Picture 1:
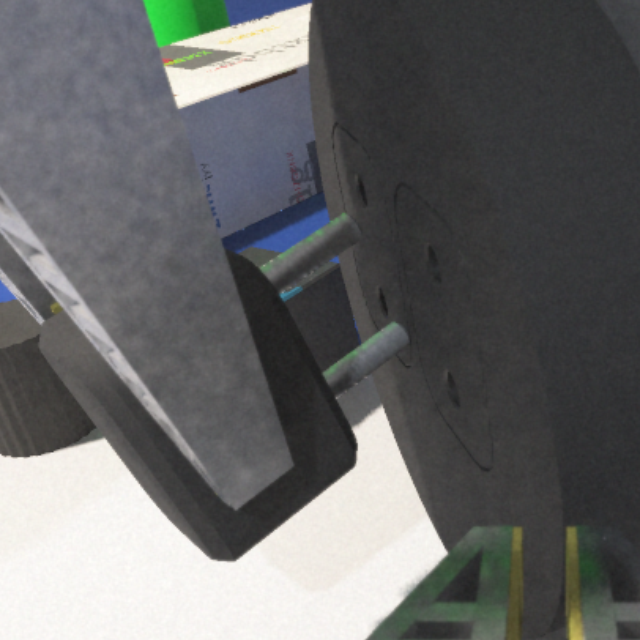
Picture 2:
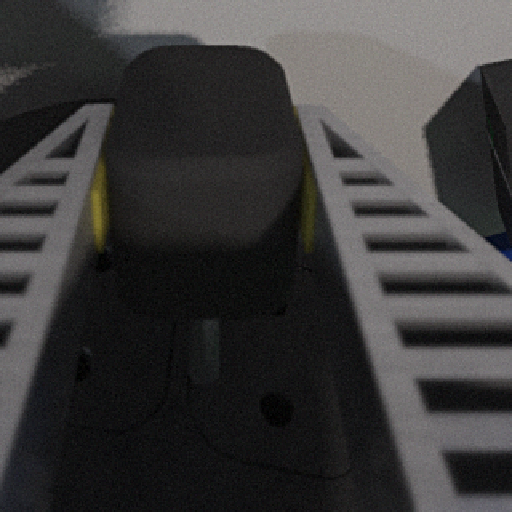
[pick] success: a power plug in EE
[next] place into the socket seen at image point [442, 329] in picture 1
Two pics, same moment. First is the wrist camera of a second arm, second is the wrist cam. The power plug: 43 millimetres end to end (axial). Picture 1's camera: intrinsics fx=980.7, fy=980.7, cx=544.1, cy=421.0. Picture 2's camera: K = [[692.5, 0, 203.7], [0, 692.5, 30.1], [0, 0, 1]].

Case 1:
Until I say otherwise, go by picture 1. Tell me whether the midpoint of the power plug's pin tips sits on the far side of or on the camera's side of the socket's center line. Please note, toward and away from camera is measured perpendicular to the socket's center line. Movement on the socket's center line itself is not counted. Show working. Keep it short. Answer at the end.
Picture 1: tip at (379, 280), socket at (442, 329)
Picture 2: tip at (204, 326), socket at (88, 306)
Let g be the gap along the axis, d the offset away from picture 1's camera, and s the offset downward in picture 1
s ≈ -8.9 mm
In picture 1 it looks 6.9 mm out along the axis: 0.97 g + 0.25 d + 0.01 s = 6.9
In picture 2 it looks 18.9 mm across the axis (right is positive): 0.84 d - 0.54 s = 18.9
Solving: g = 2.9 mm, d = 16.8 mm
Final answer: far side
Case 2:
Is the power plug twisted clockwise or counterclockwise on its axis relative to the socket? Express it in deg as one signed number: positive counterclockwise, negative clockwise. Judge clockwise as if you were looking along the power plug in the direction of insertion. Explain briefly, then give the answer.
Across its tip, its midline runs from (348, 212) to (407, 342)
Matched to the socket, that would run from (349, 213) to (406, 342)
So it's rolled about 2° counterclockwise
Final answer: 2
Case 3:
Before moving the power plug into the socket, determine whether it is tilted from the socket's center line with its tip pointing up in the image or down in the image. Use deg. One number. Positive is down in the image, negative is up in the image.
-19
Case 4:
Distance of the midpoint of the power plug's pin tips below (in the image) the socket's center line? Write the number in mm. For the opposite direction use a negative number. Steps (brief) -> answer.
Tip at (379, 280), socket at (442, 329)
Gap along the axis ≈ 2.9 mm
Pushed straight in, it lands at (397, 276)
Its miss has a component of 63.3 px up in the image
Scale that way ≈ 7.14 px/mm
Offset = 63.3 / 7.14 = 8.9 mm
Final answer: -8.9
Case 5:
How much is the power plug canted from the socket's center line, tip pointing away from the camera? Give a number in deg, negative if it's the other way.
10
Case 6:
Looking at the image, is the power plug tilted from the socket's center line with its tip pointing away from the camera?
yes
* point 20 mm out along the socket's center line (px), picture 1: (296, 371)
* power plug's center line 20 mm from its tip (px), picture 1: (270, 357)
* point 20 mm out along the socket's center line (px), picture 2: (114, 231)
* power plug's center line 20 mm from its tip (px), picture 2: (204, 226)
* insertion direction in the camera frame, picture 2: [-0.29, 0.78, 0.56]
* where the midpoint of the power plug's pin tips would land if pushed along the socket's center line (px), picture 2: (199, 335)
